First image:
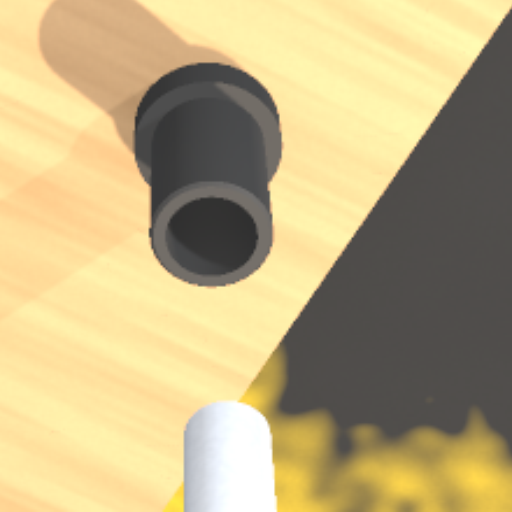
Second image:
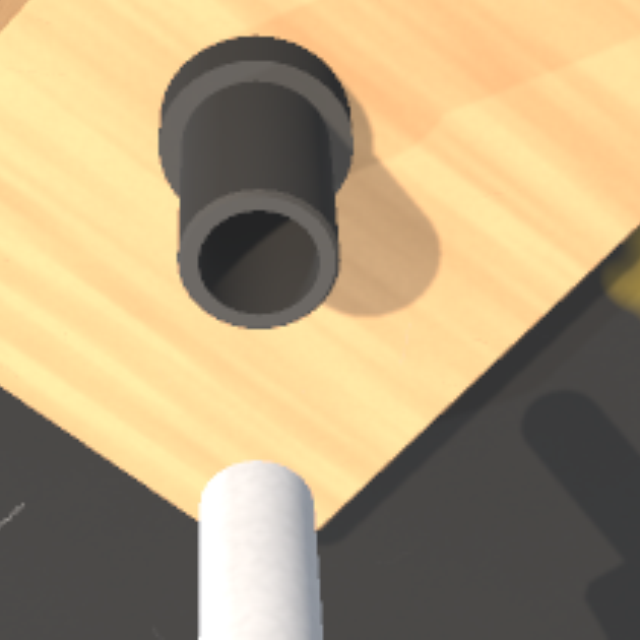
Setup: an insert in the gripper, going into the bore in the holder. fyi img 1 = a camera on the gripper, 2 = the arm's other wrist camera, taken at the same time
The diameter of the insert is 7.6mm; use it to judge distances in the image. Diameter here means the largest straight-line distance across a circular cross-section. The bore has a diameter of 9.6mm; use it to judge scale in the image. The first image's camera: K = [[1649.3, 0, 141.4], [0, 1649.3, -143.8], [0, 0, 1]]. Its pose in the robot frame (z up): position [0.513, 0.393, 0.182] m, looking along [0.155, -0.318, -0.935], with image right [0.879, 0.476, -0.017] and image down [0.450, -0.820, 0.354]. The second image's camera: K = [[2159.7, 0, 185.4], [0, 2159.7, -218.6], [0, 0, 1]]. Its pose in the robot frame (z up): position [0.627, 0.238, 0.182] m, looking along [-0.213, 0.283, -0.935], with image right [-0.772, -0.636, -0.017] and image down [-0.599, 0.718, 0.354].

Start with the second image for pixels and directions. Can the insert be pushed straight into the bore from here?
Yes. It's lined up and straight, so guide it straight in.
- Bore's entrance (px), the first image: [211, 237]
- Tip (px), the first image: [227, 436]
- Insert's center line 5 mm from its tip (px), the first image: [228, 477]
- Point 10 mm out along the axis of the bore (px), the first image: [213, 295]
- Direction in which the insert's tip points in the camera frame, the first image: [0.02, -0.35, 0.94]
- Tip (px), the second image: [257, 507]
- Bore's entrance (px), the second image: [258, 263]
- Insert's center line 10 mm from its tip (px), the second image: [260, 616]
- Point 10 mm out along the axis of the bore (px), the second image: [260, 338]
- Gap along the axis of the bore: 0.0297 m
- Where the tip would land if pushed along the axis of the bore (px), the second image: [251, 256]
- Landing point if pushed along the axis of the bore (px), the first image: [218, 241]
